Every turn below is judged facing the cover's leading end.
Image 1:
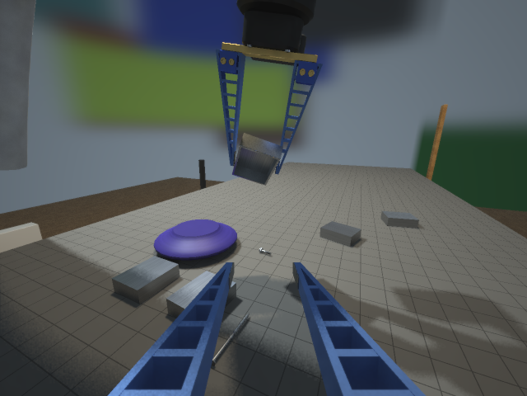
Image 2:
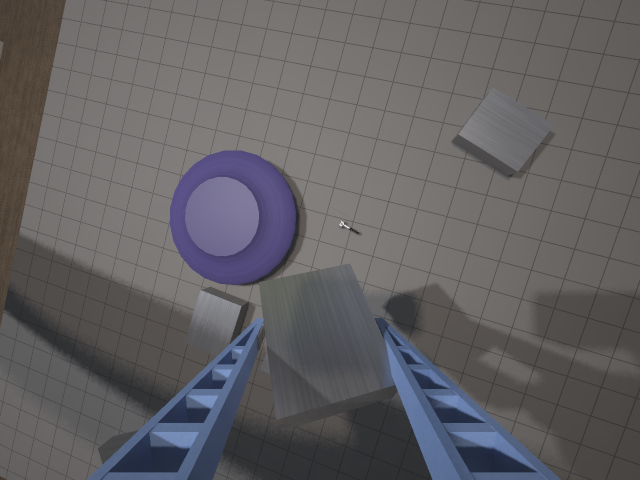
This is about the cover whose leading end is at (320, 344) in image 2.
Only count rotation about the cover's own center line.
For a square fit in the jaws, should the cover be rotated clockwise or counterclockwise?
counterclockwise
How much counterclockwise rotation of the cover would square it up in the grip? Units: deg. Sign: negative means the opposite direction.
14.2
